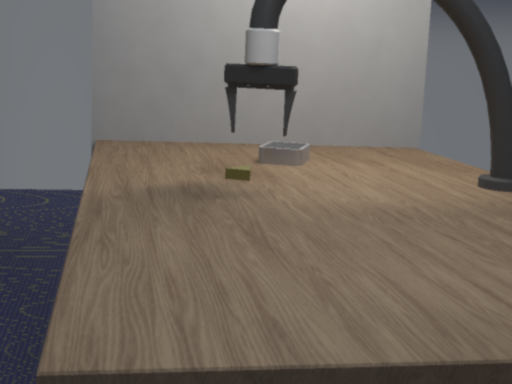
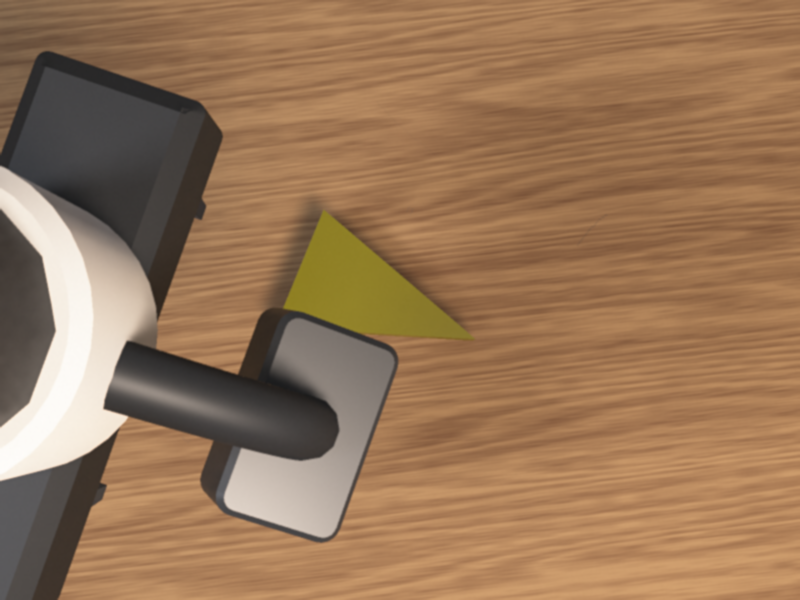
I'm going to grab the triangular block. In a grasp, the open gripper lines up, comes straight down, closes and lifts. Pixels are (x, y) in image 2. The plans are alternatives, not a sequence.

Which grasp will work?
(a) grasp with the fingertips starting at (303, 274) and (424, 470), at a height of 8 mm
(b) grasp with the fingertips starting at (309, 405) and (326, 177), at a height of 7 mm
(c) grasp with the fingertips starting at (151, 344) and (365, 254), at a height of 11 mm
(b)

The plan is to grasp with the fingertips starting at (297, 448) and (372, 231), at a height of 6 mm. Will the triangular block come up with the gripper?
Yes.

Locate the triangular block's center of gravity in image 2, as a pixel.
(358, 293)

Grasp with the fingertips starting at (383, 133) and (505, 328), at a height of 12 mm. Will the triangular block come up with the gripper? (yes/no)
no

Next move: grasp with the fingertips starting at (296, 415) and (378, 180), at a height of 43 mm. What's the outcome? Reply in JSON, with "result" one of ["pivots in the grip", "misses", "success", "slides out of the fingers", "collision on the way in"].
{"result": "misses"}
